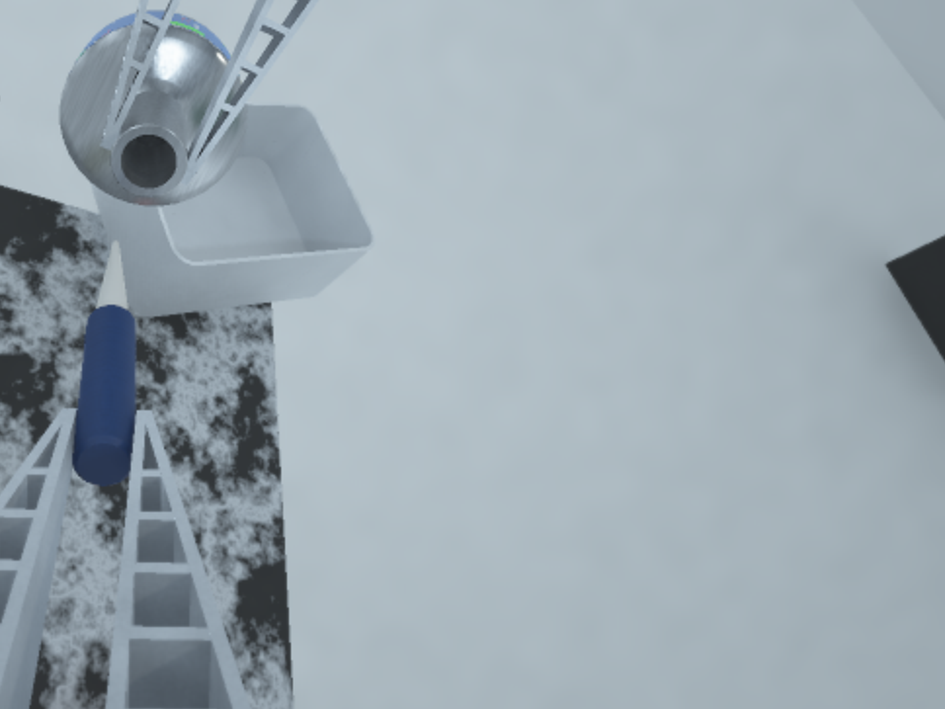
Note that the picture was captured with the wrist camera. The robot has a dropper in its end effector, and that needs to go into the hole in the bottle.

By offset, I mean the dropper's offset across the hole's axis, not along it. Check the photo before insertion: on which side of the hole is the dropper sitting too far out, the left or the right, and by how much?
The left, 5.9 mm

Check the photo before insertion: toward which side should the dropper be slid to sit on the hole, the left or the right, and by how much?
The right, 5.9 mm

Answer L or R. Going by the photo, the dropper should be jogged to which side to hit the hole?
R

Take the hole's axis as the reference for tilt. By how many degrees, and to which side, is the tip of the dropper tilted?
3° to the left

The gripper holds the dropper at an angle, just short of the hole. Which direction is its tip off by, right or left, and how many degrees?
Left, 3 degrees

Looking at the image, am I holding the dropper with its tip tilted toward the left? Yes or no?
Yes

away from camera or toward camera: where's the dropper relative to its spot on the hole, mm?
away from camera, 25.2 mm

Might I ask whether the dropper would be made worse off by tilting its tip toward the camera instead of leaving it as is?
Yes

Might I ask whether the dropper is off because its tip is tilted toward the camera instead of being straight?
Yes

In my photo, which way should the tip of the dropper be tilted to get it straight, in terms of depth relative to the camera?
Away from the camera
